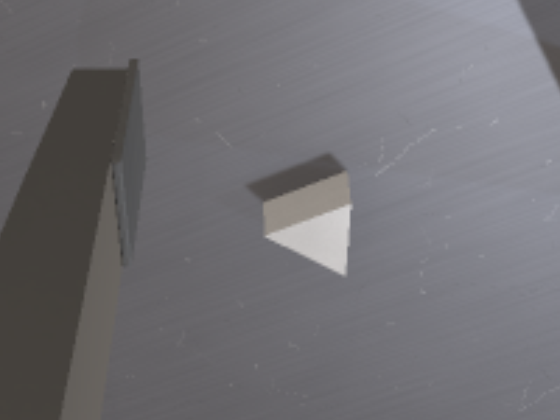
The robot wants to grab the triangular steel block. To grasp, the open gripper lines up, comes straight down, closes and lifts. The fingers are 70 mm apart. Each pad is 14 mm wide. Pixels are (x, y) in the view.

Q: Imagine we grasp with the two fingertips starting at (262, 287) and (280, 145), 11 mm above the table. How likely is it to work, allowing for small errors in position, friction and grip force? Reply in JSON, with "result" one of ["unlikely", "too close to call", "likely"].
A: {"result": "too close to call"}
